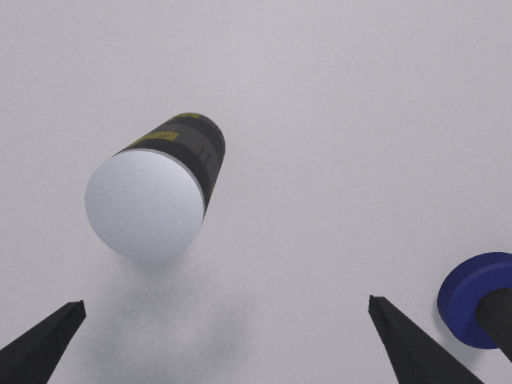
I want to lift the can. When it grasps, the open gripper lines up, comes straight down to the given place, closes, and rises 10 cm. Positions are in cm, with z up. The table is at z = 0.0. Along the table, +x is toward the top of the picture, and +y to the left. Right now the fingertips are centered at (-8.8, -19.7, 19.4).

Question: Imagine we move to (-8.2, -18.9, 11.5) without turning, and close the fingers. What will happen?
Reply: A finger hits the can on the way in.

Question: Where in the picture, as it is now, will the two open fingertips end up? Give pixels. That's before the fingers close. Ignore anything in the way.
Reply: (134, 199) and (306, 196)

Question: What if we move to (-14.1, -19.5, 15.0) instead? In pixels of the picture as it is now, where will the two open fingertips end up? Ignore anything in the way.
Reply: (138, 345) and (324, 342)
